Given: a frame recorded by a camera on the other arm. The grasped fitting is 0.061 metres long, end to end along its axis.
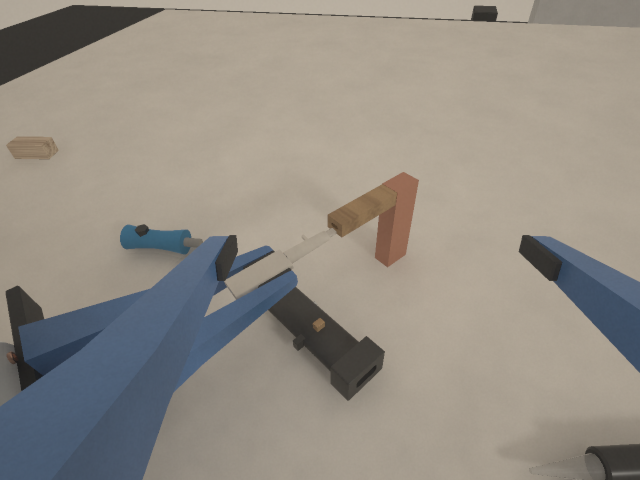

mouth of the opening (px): (334, 226)
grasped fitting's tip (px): (334, 230)
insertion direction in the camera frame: [0.77, -0.45, 0.45]
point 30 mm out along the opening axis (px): (288, 253)
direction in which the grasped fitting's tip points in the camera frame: [0.80, -0.47, 0.38]
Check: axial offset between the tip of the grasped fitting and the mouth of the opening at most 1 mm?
yes
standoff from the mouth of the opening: 0.2 mm
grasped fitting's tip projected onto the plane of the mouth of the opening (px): (334, 230)
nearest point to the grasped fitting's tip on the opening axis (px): (334, 226)
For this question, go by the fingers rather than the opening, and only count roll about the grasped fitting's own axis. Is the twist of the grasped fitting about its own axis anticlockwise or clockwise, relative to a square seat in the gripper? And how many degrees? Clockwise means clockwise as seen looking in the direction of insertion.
Hard to tell from this view: somewhere between 28° clockwise and 27° anticlockwise. A closer look or another angle would help.
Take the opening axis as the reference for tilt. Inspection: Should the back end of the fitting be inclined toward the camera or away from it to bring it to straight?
The back end should be inclined 5° toward the camera.
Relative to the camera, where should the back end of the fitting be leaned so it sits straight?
Toward the camera
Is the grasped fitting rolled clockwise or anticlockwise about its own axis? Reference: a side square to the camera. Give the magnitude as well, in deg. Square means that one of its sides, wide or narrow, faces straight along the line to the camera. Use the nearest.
Hard to tell from this view: somewhere between 27° anticlockwise and 82° anticlockwise. I'd look again from closer, or from another side.
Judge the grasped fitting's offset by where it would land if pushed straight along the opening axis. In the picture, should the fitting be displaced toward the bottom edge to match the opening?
No
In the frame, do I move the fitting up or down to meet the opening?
up
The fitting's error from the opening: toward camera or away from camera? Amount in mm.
Away from camera, 2.2 mm.
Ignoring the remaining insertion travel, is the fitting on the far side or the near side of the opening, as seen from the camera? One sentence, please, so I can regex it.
It is on the far side.
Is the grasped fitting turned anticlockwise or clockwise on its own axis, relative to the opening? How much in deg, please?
Hard to tell from this view: probably between 39° clockwise and 16° anticlockwise. I'd look again from closer, or from another side.
